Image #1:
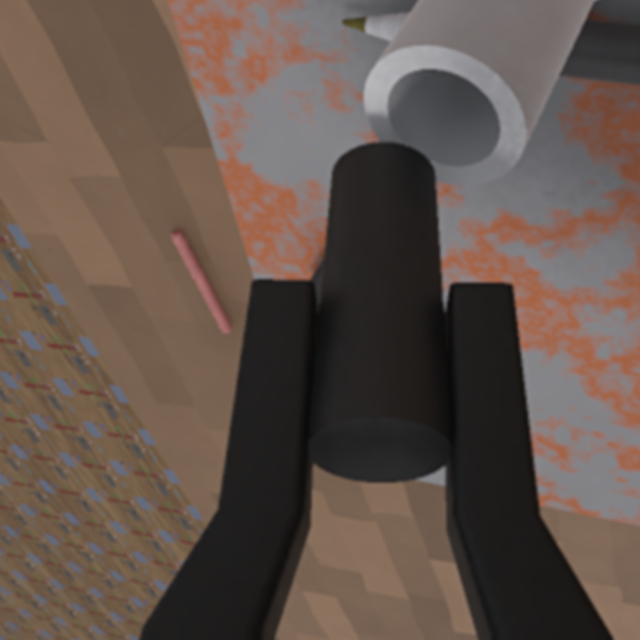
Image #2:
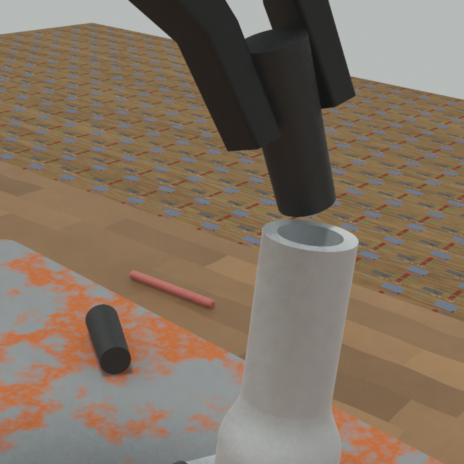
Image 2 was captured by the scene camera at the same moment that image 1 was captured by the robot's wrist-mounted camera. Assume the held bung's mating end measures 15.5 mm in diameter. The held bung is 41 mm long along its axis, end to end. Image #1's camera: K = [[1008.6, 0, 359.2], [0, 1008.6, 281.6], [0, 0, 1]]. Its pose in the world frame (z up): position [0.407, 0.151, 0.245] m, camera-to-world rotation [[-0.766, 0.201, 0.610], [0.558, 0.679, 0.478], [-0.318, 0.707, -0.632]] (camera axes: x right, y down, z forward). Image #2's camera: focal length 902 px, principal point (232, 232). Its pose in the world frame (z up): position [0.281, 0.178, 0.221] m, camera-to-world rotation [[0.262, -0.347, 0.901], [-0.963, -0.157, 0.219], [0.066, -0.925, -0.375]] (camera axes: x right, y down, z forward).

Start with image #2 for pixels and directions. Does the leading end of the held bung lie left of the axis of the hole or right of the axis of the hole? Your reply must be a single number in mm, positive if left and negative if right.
1.9
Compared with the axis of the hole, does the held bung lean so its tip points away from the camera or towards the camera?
Away
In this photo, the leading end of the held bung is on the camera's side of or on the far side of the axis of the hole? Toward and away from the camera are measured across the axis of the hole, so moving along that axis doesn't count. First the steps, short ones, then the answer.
Image #2: tip at (306, 202), hole at (310, 234)
Image #1: tip at (383, 178), hole at (442, 119)
Let g be the gap along the axis, d the offset away from image #2's camera, and s the offset to the right in image #2
s ≈ -1.9 mm
In image #2 it looks 7.7 mm out along the axis: 0.95 g + 0.31 d = 7.7
In image #1 it looks -3.1 mm across the axis (right is positive): -0.45 d - 0.89 s = -3.1
Solving: g = 4.6 mm, d = 10.6 mm
Answer: Far side
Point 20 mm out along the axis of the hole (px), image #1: (385, 220)
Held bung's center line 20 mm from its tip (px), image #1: (381, 297)
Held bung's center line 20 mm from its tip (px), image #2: (290, 127)
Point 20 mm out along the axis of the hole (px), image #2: (322, 151)
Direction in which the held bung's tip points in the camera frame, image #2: [0.23, 0.86, 0.46]
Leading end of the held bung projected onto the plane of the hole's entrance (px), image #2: (304, 220)
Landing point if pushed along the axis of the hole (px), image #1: (395, 157)
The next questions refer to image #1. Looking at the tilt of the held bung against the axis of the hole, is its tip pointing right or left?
Left
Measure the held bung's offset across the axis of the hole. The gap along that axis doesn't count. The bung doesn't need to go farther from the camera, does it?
No, it doesn't.
